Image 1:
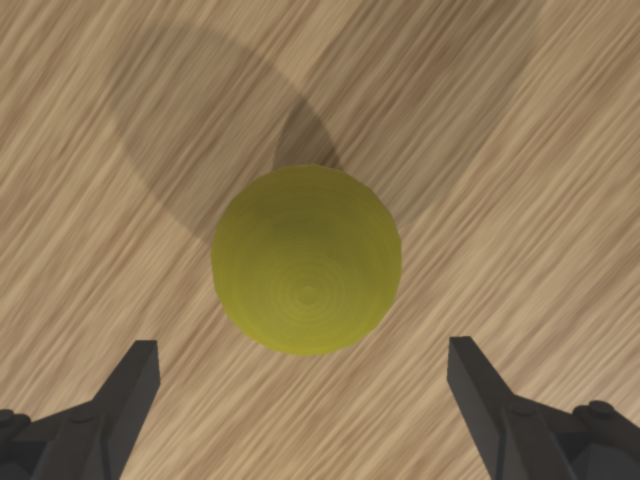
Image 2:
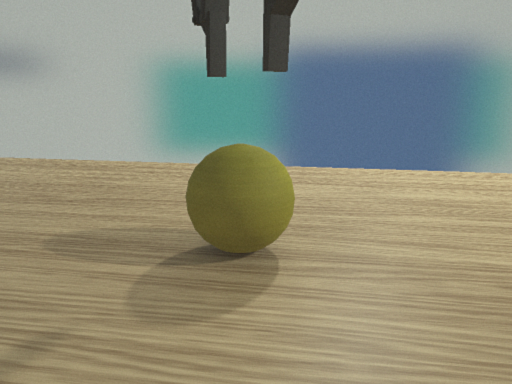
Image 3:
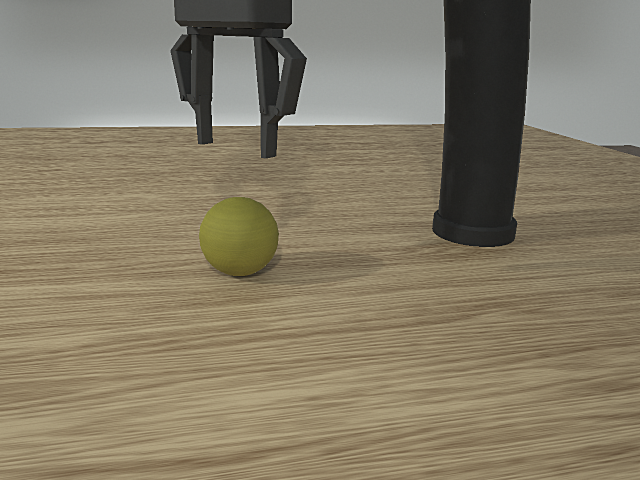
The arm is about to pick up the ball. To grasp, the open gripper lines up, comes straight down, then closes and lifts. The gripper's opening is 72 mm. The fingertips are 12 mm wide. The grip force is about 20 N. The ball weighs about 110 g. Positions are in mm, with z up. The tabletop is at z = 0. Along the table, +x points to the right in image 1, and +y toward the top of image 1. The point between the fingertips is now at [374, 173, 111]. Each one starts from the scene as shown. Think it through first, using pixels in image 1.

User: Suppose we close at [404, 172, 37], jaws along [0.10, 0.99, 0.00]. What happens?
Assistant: Open fingertips: [374, 354] and [401, 167]
Their height above the table: 37 mm
Way in: clear.
The fingers overlap it by 23 mm from their tips.
They meet a corner or a slope.
That's too steep for friction to hold.
Answer: It slips out as the fingers close.

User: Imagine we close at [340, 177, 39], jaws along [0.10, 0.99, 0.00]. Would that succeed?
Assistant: Open fingertips: [204, 346] and [215, 155]
Their height above the table: 39 mm
Way in: clear.
The fingers overlap it by 15 mm from their tips.
They only catch its edge, so the first finger pushes it aside.
Answer: No.

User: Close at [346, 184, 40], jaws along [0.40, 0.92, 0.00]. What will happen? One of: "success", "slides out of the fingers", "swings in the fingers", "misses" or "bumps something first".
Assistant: Open fingertips: [188, 323] and [262, 142]
Their height above the table: 40 mm
Way in: clear.
The fingers overlap it by 18 mm from their tips.
They meet a corner or a slope.
That's too steep for friction to hold.
Answer: slides out of the fingers
